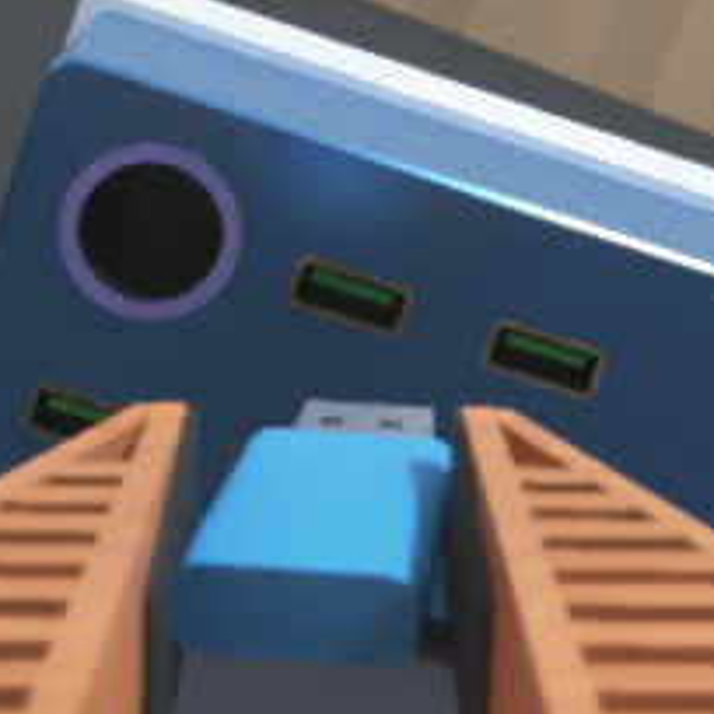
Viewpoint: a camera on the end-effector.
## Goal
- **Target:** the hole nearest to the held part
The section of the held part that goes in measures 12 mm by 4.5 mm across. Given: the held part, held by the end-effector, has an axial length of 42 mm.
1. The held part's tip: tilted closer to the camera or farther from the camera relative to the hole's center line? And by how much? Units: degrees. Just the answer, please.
farther, 3°
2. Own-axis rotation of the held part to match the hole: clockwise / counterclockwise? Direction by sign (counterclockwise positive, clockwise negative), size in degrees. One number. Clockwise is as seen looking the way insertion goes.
-17
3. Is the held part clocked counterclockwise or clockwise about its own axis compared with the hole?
counterclockwise
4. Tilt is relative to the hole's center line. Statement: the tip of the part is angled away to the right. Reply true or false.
true
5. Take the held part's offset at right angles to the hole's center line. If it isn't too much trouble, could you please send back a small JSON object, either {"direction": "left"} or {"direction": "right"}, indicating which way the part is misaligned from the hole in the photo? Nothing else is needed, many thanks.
{"direction": "right"}
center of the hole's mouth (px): [349, 296]
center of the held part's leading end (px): [369, 426]
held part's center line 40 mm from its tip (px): [297, 604]
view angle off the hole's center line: 17°
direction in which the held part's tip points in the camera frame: [0.08, -0.11, 0.99]
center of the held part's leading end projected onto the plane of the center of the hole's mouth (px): [364, 297]
